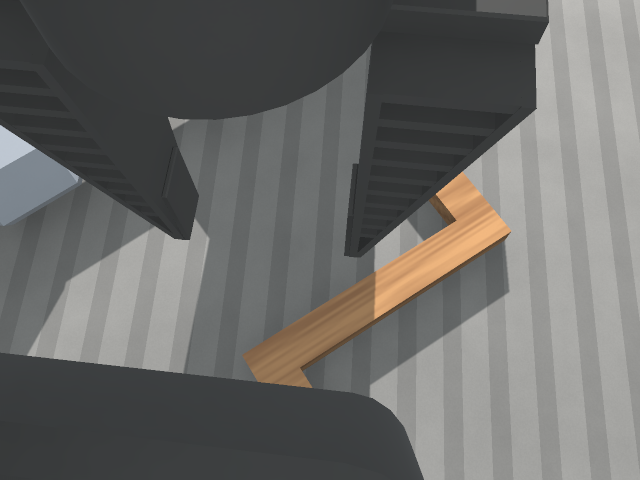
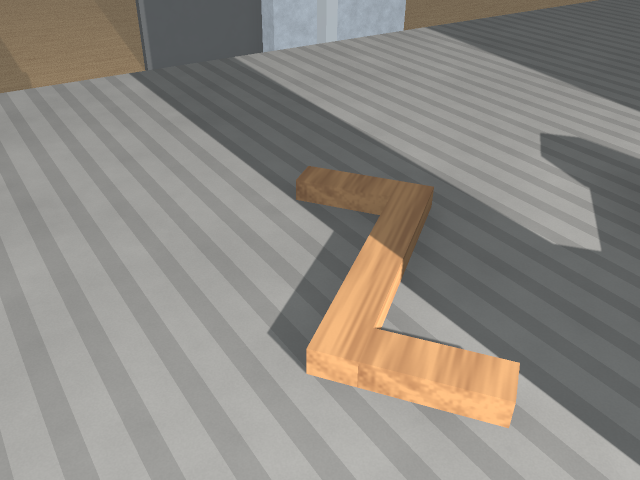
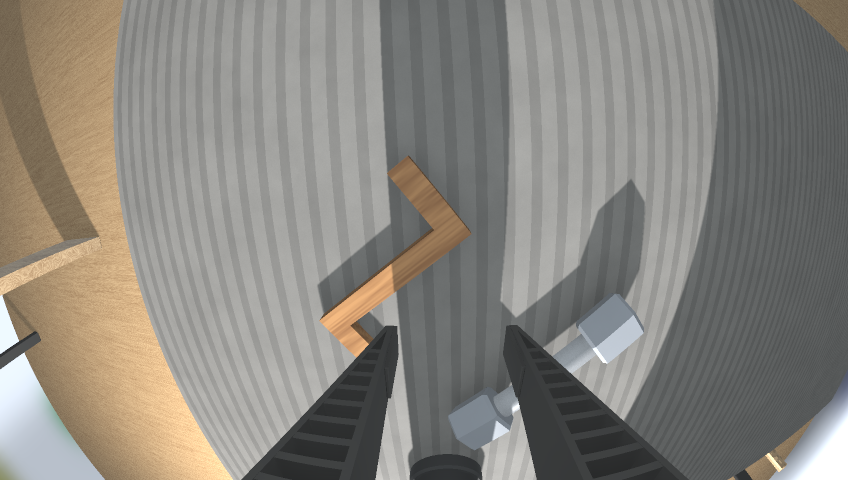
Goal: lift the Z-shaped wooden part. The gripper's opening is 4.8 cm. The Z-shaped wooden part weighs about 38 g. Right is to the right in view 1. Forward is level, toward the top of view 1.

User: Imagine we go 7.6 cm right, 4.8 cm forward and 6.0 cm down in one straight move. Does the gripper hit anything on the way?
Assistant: No
